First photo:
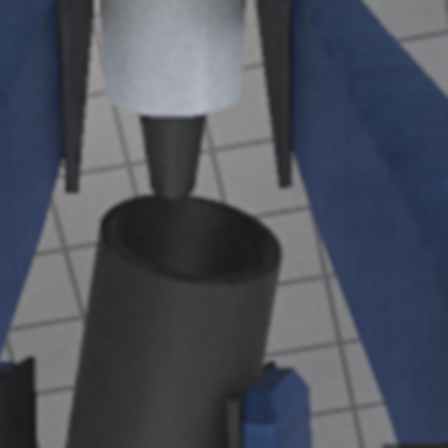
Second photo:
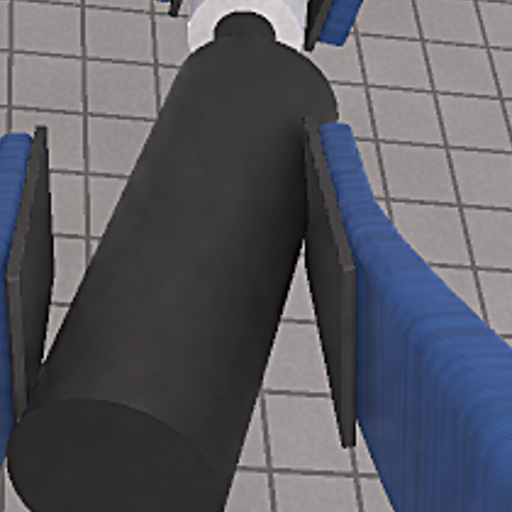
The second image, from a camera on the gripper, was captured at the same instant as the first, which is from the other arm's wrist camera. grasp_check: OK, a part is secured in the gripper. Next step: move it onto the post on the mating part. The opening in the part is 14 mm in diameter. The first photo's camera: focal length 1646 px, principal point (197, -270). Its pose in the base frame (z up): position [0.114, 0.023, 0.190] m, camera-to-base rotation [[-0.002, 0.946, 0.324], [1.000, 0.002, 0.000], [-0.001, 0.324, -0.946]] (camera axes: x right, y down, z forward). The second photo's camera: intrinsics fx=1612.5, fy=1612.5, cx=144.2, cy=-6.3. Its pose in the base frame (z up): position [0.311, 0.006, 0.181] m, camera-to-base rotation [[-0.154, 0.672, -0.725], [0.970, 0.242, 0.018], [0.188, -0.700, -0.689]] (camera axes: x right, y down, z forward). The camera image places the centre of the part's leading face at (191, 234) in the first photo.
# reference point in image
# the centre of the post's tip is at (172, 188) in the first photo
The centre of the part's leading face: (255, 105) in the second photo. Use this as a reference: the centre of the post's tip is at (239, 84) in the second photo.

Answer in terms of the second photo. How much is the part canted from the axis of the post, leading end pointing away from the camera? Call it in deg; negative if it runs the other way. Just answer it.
-1
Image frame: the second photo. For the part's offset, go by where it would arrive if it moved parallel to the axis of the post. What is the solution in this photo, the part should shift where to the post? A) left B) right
A
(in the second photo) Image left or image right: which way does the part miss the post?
Image right
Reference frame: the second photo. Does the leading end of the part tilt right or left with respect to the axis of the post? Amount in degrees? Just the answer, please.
Right, 9 degrees
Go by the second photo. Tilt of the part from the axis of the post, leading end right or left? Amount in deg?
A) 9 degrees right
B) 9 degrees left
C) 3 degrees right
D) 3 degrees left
A
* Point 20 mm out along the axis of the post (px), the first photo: (172, 403)
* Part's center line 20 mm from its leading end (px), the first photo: (157, 440)
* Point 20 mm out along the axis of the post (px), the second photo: (225, 209)
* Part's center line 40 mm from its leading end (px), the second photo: (145, 396)
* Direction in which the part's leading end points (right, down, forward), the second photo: [0.27, -0.50, 0.82]
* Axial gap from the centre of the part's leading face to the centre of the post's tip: 3.9 mm
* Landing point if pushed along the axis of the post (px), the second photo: (257, 82)
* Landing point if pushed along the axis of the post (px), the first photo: (191, 191)
